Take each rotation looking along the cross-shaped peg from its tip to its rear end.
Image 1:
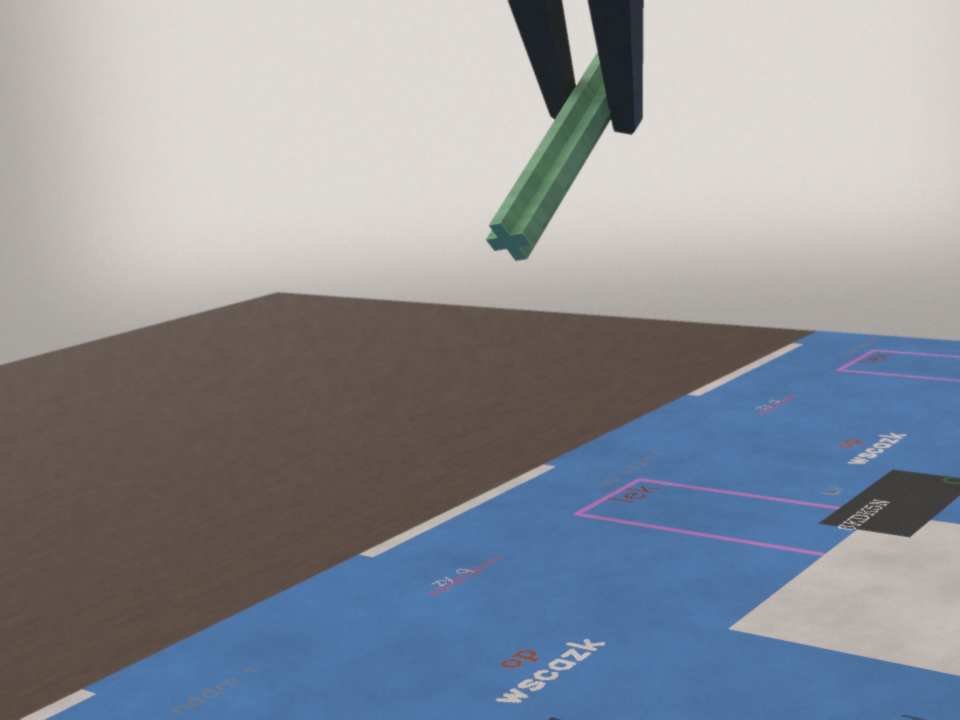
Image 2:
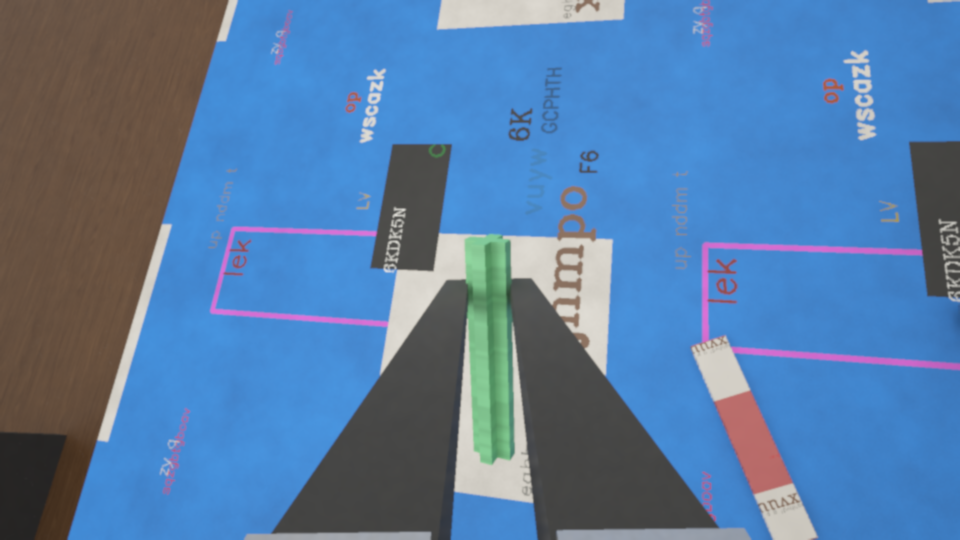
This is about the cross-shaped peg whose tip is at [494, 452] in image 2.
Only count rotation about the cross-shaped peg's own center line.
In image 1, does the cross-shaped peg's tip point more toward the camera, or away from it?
toward
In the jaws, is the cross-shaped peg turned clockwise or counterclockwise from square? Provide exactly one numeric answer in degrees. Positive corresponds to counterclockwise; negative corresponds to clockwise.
25
